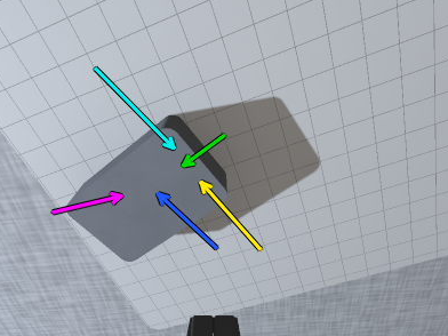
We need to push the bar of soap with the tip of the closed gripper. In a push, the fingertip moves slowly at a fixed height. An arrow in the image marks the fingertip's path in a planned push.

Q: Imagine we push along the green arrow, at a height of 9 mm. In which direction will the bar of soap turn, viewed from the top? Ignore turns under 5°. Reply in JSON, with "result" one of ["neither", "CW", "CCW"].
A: {"result": "neither"}
